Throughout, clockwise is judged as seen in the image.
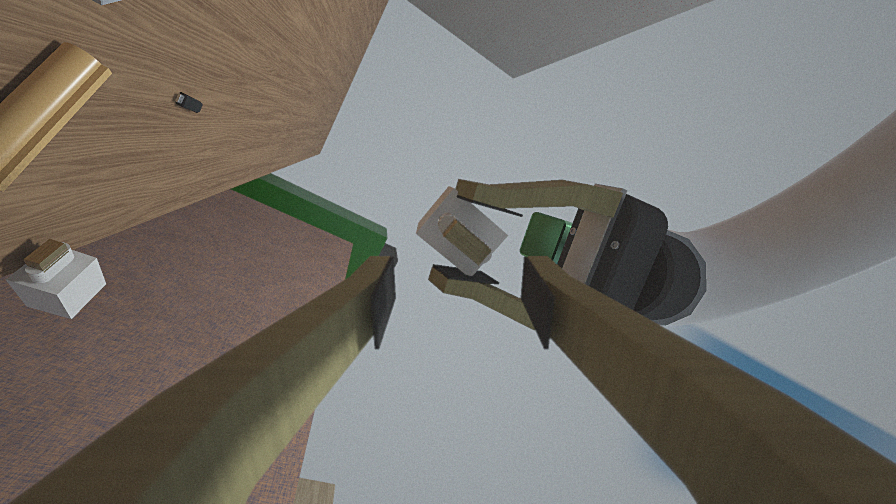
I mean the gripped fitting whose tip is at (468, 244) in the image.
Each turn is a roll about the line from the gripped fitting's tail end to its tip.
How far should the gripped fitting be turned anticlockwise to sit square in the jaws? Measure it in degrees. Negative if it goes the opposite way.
24

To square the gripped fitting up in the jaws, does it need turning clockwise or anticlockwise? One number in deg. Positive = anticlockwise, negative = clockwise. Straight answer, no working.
24
